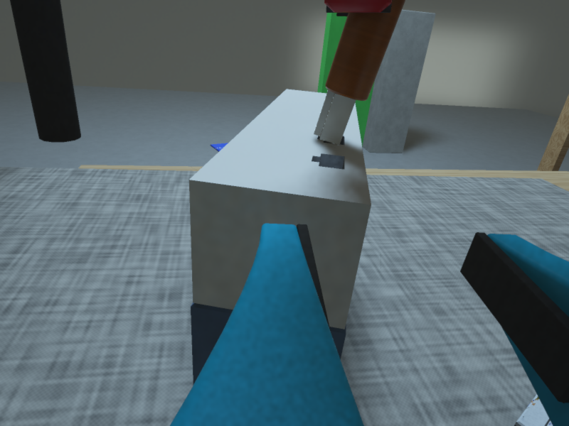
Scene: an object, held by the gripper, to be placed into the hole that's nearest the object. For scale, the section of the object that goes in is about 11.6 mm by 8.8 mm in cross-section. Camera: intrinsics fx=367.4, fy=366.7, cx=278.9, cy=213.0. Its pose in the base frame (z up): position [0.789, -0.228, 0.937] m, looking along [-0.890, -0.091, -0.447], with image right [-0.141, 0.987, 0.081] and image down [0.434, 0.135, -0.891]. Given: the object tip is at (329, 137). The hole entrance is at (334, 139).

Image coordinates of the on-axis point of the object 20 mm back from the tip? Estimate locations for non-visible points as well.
(351, 76)
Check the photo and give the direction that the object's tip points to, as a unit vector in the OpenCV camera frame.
[-0.26, 0.84, 0.48]
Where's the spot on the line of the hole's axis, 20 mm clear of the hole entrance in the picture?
(343, 76)
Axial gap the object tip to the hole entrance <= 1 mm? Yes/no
Yes
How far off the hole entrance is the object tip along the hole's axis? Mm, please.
0.9 mm
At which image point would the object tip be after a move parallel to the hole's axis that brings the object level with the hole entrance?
(329, 140)
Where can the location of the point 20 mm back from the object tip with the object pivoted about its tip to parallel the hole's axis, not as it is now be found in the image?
(339, 73)
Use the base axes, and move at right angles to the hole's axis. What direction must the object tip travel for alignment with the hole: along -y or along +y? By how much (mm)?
1.6 mm +y
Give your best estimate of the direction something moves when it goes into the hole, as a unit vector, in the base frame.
[0.00, 0.00, -1.00]
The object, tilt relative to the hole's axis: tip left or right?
Left
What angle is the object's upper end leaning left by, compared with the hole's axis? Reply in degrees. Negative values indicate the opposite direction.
-11.1
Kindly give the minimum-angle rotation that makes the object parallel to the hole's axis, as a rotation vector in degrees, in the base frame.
[11, -2, 0]
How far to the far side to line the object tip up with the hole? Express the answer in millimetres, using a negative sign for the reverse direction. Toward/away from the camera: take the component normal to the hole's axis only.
+2.1
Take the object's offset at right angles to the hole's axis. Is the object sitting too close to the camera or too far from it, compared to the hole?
Too close
